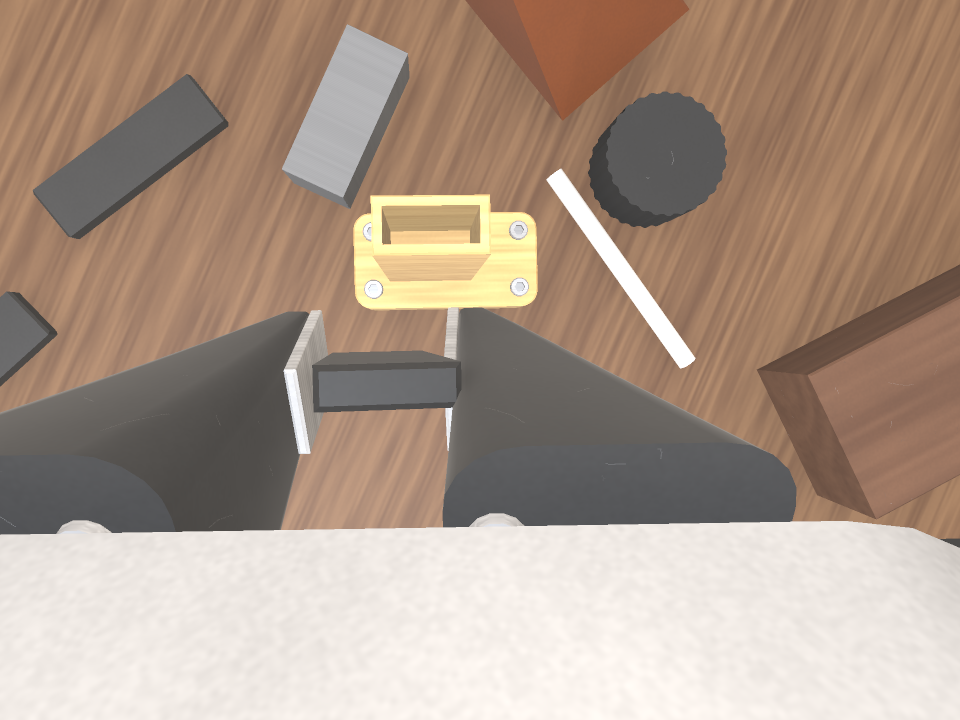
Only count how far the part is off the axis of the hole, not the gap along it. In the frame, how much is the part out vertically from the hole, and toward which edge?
27.5 mm, toward the bottom edge
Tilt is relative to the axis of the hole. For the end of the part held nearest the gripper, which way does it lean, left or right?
right
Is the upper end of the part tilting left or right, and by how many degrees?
Right, 5 degrees
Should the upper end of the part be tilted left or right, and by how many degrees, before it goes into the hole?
Left, 5 degrees
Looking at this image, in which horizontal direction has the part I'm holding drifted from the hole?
To the left.
